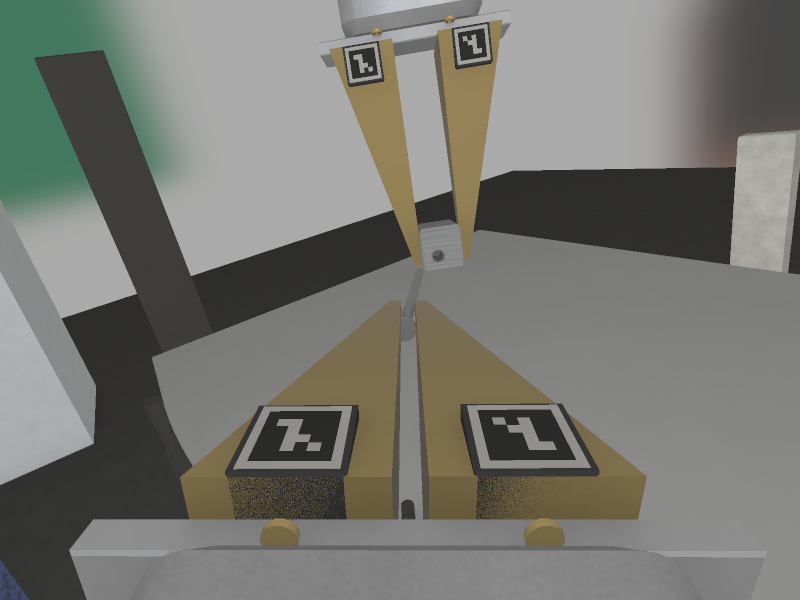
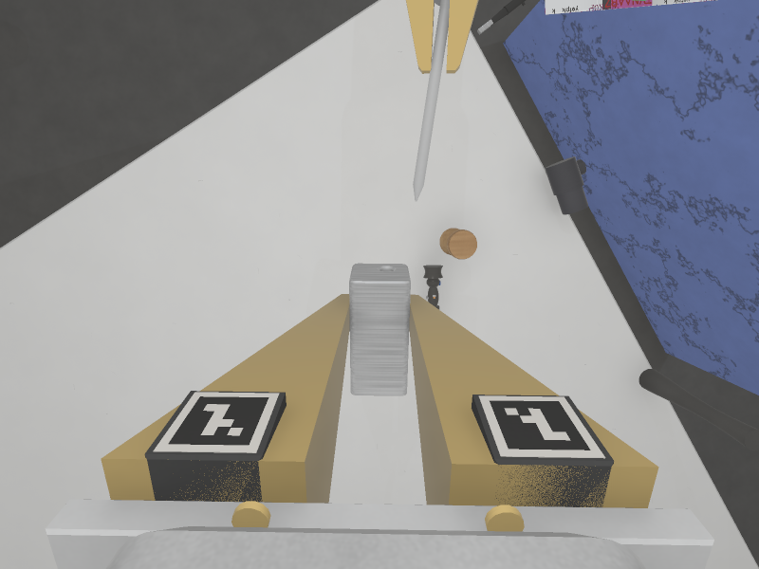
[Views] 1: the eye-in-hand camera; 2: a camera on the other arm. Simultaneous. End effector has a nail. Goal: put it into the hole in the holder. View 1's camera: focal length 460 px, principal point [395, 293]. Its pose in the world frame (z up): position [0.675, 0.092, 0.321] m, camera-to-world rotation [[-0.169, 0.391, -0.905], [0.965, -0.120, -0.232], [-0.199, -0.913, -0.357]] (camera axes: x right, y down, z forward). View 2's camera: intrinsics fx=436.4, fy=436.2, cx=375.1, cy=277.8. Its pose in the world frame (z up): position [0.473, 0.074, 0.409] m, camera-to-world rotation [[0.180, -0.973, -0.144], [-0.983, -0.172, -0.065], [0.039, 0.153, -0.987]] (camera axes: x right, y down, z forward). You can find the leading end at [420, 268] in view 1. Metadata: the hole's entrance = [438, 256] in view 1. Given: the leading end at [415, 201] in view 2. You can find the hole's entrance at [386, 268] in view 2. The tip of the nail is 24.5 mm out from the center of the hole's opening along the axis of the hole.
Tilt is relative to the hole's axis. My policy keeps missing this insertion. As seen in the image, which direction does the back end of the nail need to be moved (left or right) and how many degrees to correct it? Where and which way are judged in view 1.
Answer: Right, 6 degrees

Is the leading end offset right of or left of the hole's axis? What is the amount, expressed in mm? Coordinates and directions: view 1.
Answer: Left, 9.7 mm

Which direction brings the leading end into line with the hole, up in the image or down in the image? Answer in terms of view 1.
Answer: Up

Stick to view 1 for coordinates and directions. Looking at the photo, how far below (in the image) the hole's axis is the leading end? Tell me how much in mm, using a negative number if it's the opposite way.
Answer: 2.5

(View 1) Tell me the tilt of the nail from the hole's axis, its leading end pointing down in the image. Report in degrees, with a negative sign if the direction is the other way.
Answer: -9

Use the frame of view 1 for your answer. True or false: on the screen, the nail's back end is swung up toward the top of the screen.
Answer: False
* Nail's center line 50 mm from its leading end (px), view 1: [408, 311]
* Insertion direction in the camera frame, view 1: [0.03, -0.20, 0.98]
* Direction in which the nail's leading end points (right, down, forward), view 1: [0.13, -0.35, 0.93]
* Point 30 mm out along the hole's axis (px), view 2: [387, 185]
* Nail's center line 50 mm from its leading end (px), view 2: [439, 49]
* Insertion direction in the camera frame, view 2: [-0.01, 0.95, 0.32]
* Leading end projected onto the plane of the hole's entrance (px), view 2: [413, 268]
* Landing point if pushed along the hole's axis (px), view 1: [419, 261]

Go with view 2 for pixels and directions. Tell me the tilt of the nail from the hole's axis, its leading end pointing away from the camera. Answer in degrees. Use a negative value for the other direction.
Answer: -8

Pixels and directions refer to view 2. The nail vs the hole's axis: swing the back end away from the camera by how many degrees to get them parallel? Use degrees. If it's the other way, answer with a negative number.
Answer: -8

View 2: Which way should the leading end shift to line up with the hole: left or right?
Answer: Left
